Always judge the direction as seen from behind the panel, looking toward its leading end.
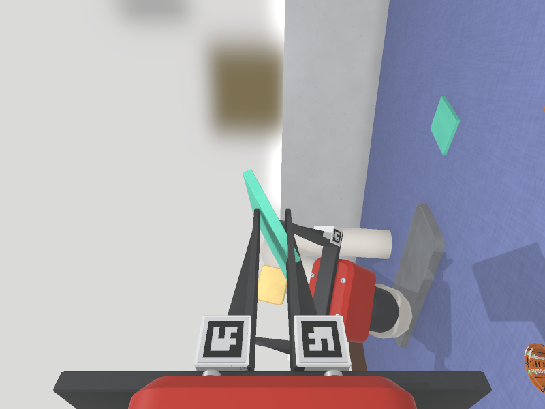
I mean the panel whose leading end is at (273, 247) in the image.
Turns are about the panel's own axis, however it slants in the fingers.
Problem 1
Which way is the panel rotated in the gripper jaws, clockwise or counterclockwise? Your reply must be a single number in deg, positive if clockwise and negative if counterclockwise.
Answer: -27

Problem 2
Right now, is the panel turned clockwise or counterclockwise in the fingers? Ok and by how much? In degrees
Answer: 27° counterclockwise
